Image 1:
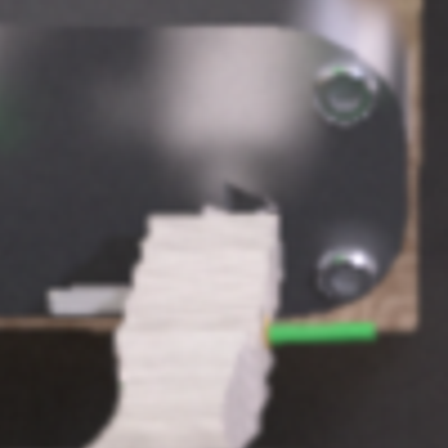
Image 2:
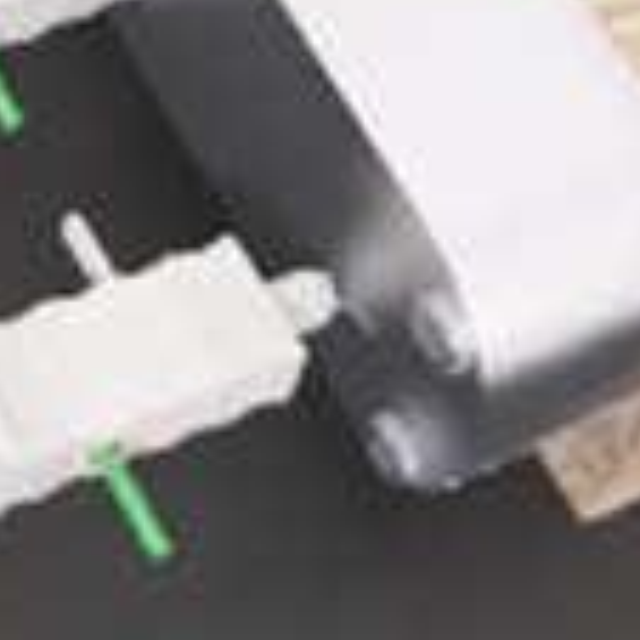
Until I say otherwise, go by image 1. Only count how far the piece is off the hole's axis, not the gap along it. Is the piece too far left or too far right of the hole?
left
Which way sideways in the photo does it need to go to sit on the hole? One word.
right
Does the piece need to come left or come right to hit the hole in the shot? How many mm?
Right, 2 mm
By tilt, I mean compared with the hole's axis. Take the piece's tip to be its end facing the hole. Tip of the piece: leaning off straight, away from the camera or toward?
Away
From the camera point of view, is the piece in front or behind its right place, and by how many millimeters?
Behind, 1 mm
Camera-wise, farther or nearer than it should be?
Farther
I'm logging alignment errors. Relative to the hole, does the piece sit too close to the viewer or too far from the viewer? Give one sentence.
It sits too far from the viewer.
